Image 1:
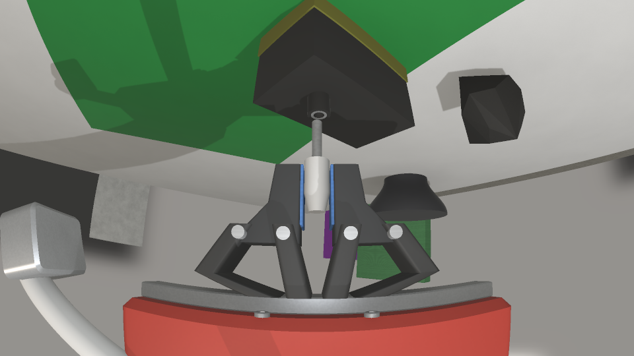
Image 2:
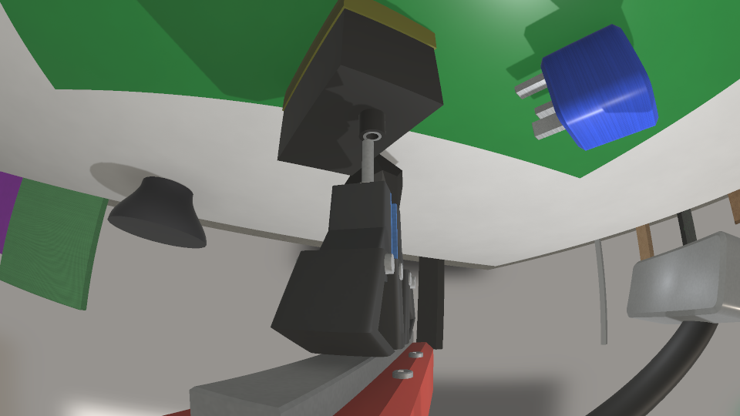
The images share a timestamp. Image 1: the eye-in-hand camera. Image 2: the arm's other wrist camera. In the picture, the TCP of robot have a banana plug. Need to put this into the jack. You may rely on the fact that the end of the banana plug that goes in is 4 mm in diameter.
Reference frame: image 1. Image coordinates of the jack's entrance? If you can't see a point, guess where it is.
(318, 115)
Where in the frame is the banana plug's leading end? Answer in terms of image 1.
(316, 120)
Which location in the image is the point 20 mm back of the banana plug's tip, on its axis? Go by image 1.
(316, 165)
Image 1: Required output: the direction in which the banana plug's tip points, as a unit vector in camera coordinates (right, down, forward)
[0.00, -0.95, 0.31]
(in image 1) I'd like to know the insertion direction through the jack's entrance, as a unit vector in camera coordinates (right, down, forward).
[0.00, -0.95, 0.32]
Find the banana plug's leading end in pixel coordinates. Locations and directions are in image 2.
(367, 140)
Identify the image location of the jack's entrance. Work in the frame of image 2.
(372, 136)
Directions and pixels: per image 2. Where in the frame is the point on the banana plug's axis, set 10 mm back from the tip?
(367, 165)
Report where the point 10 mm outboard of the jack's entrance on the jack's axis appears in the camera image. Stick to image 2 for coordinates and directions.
(372, 161)
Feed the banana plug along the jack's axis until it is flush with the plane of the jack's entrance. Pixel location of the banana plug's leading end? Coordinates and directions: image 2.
(367, 135)
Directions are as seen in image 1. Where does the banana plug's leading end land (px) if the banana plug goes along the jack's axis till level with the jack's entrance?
(316, 116)
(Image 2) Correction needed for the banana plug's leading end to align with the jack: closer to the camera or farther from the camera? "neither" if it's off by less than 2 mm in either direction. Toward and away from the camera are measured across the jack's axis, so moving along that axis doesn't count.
neither
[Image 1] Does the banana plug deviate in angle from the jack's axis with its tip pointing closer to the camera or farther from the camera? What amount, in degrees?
1° closer
